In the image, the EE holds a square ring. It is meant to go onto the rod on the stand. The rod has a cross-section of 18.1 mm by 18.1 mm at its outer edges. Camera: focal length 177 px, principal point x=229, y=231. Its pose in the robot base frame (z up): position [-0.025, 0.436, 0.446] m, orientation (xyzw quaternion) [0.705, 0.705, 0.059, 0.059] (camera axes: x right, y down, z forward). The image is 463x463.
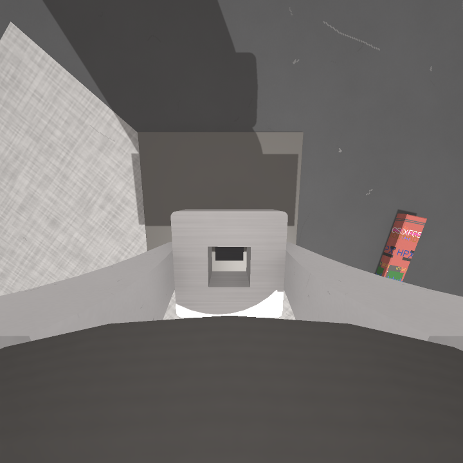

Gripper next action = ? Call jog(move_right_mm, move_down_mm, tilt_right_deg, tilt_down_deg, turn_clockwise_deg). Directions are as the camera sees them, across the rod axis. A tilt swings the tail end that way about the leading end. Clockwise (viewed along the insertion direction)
jog(0.0, -0.1, 0, 0, 0)
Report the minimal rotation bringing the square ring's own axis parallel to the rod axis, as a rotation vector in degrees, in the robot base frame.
[0, 0, 0]
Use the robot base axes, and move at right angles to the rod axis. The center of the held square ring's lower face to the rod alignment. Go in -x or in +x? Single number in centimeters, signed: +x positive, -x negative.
-0.01
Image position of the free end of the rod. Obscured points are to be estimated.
x=229, y=247
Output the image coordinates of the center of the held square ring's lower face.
x=229, y=255
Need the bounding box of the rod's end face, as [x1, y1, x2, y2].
[215, 233, 243, 260]
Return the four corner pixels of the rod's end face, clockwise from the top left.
x=215, y=233, x=243, y=233, x=243, y=260, x=215, y=260
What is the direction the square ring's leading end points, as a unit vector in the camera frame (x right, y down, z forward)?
[0.00, -0.17, 0.98]
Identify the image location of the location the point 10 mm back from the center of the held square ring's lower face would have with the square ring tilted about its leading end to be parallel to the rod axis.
x=229, y=261
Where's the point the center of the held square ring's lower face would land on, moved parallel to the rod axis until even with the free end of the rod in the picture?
x=229, y=247
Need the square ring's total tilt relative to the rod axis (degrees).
0.5
